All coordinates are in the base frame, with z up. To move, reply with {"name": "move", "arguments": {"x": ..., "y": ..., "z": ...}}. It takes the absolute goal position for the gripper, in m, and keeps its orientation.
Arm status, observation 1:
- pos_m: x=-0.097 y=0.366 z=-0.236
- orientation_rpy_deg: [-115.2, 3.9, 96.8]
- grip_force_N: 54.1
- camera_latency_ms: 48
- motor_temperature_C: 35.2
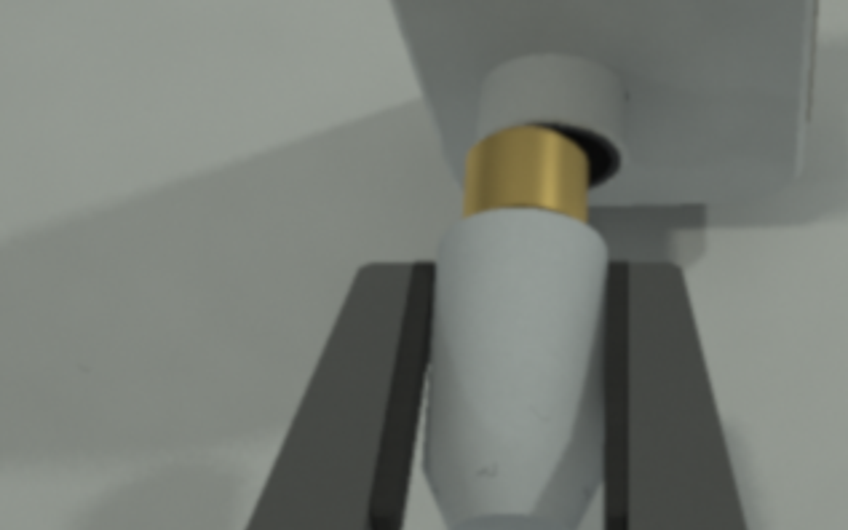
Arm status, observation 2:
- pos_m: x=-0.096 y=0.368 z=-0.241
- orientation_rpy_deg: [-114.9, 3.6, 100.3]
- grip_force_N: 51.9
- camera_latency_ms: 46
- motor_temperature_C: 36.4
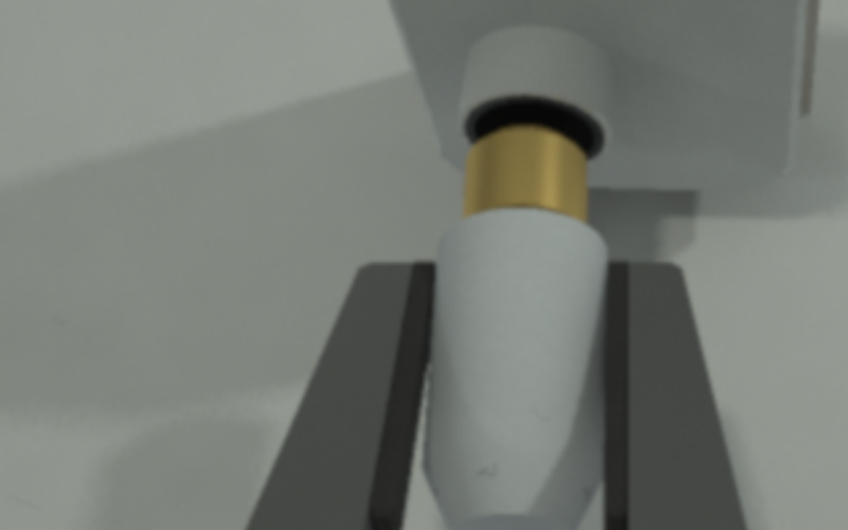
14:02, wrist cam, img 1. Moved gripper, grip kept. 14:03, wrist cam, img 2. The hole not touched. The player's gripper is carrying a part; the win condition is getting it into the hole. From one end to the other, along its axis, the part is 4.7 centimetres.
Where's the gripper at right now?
x=-0.096 y=0.368 z=-0.241
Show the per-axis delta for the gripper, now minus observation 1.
x=0.001 y=0.002 z=-0.005
